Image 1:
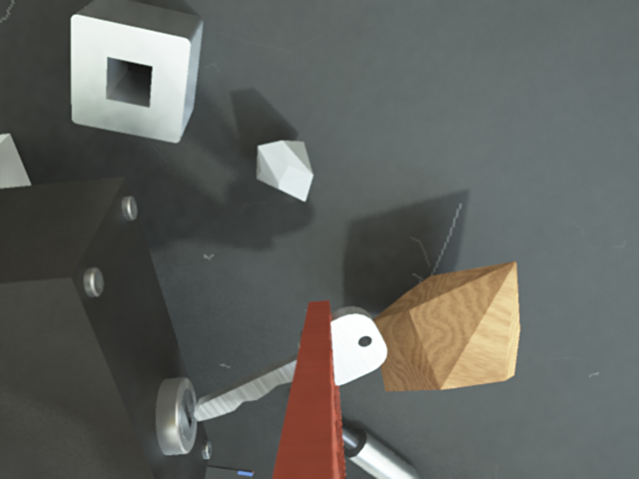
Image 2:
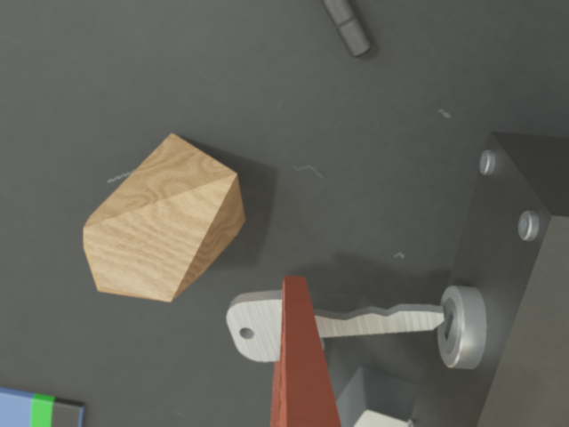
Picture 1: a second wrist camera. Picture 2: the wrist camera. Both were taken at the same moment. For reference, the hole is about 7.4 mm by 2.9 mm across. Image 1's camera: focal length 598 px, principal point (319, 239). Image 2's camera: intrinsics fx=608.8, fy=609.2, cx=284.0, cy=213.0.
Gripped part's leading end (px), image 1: (196, 415)
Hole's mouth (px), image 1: (187, 414)
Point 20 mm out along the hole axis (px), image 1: (265, 408)
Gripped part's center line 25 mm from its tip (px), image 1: (282, 375)
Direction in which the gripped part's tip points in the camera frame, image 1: [-0.90, 0.44, 0.09]
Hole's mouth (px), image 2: (449, 325)
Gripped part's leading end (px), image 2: (443, 313)
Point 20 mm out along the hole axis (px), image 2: (363, 319)
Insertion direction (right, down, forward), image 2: [1.00, 0.08, 0.03]
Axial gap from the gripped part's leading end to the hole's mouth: 1.5 mm
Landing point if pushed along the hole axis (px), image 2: (449, 314)
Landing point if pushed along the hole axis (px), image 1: (190, 415)

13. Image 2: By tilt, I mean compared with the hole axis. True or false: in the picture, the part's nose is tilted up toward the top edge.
True

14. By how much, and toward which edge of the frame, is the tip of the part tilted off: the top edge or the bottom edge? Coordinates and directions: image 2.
9° toward the top edge

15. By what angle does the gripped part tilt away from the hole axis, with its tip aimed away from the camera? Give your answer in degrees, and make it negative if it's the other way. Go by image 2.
-19

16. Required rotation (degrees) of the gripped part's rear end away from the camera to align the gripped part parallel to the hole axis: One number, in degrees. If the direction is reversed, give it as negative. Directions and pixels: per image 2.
-19
